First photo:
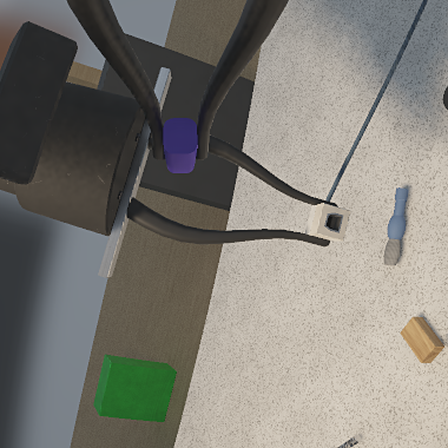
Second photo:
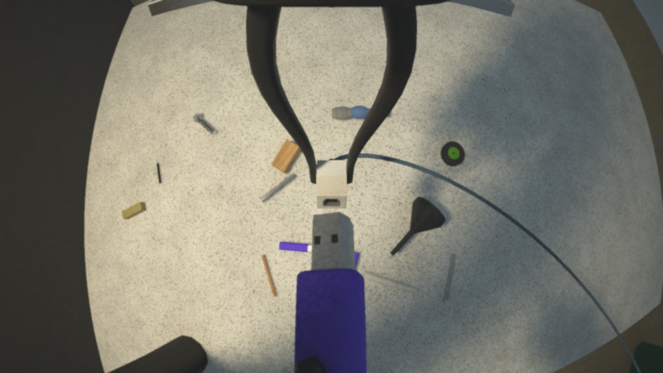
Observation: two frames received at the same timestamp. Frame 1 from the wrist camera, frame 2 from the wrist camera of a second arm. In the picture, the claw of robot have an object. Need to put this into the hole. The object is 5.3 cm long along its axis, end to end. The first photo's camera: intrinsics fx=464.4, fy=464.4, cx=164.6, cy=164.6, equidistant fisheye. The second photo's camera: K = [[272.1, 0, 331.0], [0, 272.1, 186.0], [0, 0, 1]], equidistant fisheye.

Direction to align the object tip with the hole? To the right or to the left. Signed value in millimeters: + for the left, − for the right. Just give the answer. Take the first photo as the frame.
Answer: -84.4

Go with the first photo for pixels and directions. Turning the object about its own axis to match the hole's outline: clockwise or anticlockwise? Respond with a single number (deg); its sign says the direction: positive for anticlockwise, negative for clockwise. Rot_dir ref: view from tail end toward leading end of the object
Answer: -16.5

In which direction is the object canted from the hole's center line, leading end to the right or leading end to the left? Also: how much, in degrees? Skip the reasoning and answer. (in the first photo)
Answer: 0.0°

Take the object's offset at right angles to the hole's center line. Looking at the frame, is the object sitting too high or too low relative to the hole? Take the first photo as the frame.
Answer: Too high
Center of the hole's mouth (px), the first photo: (333, 222)
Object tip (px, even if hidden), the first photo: (180, 163)
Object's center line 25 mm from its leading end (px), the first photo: (180, 152)
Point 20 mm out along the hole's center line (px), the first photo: (345, 220)
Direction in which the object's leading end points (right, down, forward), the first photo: [0.03, 0.16, 0.99]
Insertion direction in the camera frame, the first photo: [0.03, 0.16, 0.99]
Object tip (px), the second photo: (331, 219)
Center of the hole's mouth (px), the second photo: (331, 202)
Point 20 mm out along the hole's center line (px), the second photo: (331, 234)
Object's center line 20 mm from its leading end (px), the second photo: (331, 315)
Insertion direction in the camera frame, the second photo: [0.00, -0.86, 0.51]
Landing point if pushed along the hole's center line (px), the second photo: (331, 75)
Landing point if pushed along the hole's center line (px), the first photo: (180, 179)
